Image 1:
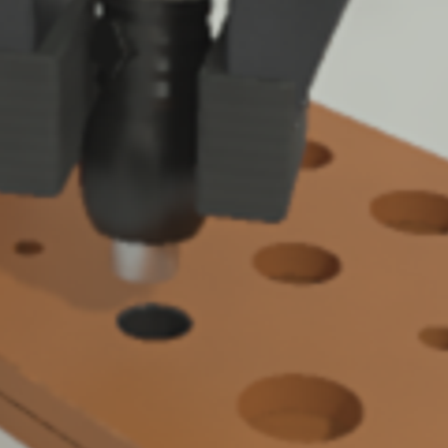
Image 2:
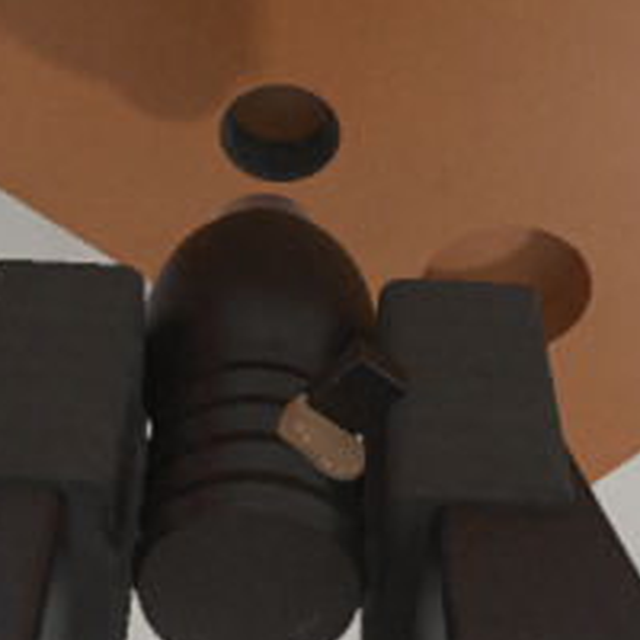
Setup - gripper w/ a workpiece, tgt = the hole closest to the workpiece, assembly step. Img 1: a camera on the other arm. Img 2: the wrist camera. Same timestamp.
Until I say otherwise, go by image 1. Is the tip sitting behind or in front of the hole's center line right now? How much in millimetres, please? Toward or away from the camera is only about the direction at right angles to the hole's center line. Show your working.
Image 1: tip at (143, 270), hole at (154, 322)
Image 2: tip at (263, 238), hole at (279, 134)
Let g be the gap along the axis, d the offset away from image 1's camera, and s the offset to the right in image 1
s ≈ -1.4 mm
In image 1 it looks 5.8 mm out along the axis: 0.87 g + 0.49 d = 5.8
In image 2 it looks 7.5 mm out along the axis: 0.59 g - 0.79 d - 0.13 s = 7.5
Solving: g = 8.4 mm, d = -3.0 mm
Answer: in front, 3.0 mm
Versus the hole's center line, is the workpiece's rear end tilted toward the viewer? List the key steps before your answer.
If it were straight, the workpiece would be seen about 62° from end-on
It's seen about 68° from end-on
Its rear end leans 68 - 62 = 6° away from the viewer, so its tip points toward the viewer
Answer: no
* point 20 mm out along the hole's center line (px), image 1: (158, 165)
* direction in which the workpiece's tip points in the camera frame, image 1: [-0.08, 0.87, 0.48]
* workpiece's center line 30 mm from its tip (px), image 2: (249, 568)
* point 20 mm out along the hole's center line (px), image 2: (272, 322)
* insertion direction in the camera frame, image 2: [0.02, -0.53, 0.85]
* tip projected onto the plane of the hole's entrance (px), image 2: (266, 166)
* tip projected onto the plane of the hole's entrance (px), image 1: (142, 334)
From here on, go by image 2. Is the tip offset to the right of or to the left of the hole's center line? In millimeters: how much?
left, 0.9 mm
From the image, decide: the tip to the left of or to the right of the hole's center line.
left
